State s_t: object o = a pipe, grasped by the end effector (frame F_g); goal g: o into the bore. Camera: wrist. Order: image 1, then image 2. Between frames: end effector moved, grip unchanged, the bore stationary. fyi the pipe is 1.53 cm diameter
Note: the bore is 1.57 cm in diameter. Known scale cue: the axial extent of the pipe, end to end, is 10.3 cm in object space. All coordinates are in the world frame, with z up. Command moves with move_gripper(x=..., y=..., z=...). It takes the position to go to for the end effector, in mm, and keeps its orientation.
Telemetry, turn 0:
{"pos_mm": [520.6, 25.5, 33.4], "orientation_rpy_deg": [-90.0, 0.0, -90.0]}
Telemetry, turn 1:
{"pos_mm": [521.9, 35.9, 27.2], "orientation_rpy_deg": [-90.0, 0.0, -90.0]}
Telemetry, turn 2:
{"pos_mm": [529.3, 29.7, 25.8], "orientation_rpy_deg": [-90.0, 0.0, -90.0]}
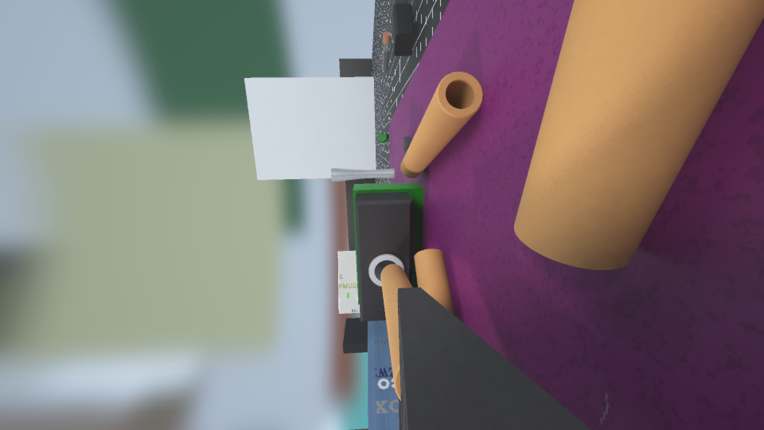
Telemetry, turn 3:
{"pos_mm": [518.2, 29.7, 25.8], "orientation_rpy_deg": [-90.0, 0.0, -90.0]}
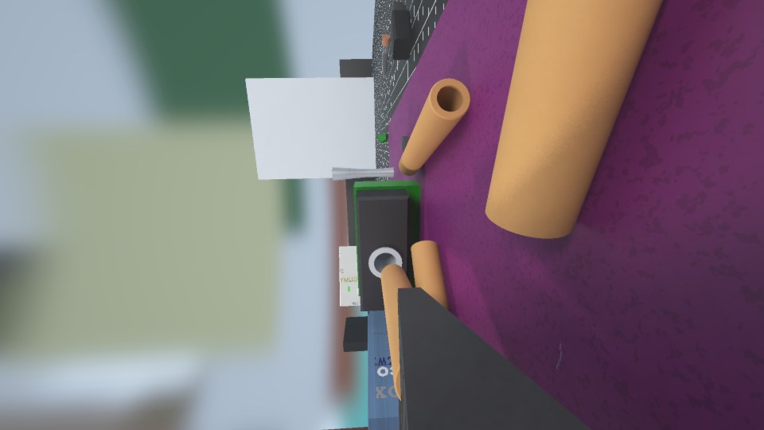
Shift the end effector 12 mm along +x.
move_gripper(x=530.2, y=29.7, z=25.8)
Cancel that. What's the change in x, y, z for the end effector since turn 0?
[-2.4, 4.2, -7.6]
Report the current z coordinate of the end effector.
25.8
